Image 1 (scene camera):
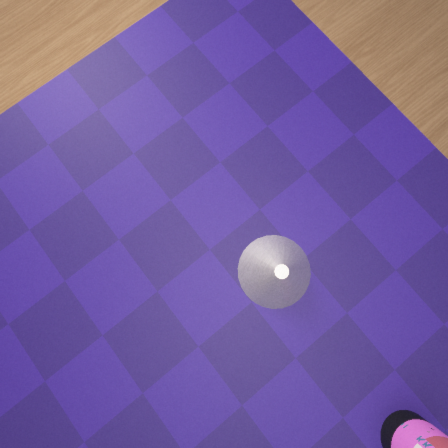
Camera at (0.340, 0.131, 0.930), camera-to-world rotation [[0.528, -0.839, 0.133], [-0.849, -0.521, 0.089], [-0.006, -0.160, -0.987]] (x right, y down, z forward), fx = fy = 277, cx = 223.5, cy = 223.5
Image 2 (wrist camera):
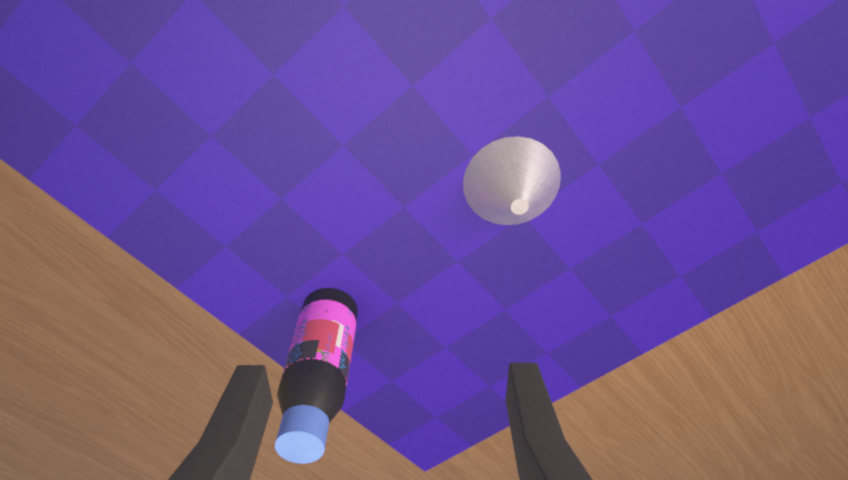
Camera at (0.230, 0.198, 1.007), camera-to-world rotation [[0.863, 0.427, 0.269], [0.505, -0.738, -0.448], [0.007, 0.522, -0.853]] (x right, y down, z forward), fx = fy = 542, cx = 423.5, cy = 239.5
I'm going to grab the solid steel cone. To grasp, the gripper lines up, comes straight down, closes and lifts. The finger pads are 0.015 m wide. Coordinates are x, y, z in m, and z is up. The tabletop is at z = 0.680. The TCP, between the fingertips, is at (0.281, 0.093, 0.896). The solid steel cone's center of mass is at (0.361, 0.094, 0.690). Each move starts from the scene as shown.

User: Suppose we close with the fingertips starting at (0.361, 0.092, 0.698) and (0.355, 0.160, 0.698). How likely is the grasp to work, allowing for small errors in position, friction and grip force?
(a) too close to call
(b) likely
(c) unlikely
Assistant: c

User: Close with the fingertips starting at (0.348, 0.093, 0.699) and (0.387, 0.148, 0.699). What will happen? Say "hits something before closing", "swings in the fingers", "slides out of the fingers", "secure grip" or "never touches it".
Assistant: hits something before closing
